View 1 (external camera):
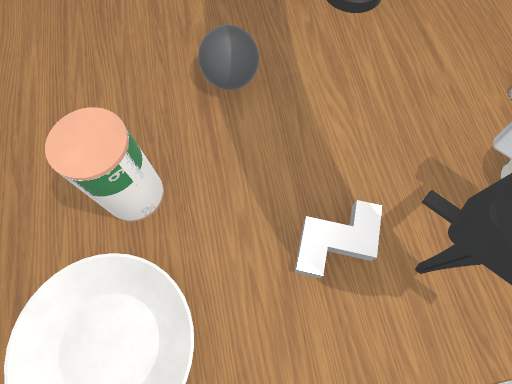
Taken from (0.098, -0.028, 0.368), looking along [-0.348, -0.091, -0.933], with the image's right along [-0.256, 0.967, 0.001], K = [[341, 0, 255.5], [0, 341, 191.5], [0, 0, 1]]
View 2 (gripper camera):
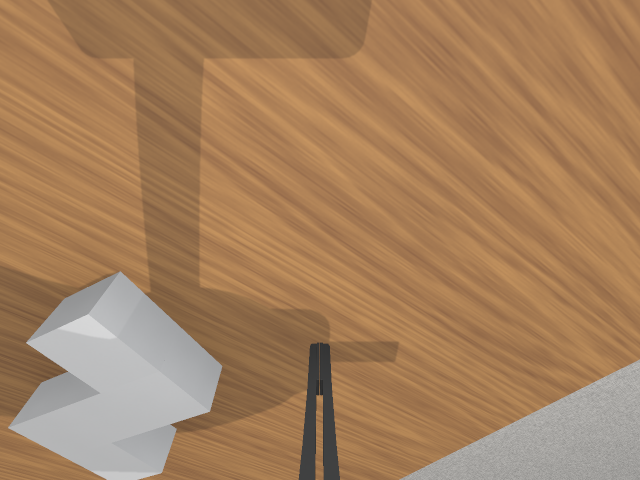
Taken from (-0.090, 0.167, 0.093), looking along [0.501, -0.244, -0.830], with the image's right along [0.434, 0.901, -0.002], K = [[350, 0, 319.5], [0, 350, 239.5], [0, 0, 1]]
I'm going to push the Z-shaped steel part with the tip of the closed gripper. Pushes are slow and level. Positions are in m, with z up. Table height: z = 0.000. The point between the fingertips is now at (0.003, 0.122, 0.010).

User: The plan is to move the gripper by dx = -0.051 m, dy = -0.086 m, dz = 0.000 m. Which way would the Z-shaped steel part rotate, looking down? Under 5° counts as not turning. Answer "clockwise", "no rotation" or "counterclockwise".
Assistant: counterclockwise

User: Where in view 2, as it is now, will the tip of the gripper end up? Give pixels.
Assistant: (33, 333)

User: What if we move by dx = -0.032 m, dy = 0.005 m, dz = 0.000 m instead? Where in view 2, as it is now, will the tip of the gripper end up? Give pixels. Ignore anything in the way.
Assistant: (289, 284)

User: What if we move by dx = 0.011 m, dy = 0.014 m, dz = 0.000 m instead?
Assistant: (366, 357)
